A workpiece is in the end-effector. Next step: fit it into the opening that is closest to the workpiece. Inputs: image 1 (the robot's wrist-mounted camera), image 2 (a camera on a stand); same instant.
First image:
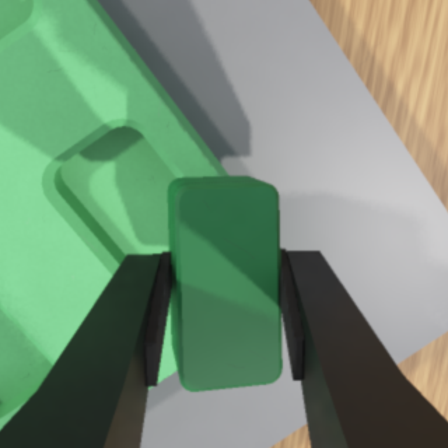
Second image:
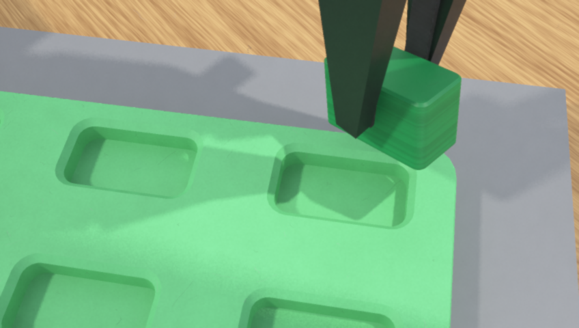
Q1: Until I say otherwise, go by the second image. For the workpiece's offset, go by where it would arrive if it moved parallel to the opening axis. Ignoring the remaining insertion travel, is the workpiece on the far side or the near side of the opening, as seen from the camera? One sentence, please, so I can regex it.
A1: It is on the far side.
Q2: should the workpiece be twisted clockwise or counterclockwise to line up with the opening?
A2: counterclockwise
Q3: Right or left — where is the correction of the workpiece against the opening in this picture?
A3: Left
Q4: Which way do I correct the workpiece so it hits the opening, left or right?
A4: left
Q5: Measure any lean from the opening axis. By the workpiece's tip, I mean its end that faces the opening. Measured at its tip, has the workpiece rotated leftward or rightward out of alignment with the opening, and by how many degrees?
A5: Rightward, 6°
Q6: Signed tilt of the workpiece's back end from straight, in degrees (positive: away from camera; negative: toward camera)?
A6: +14°
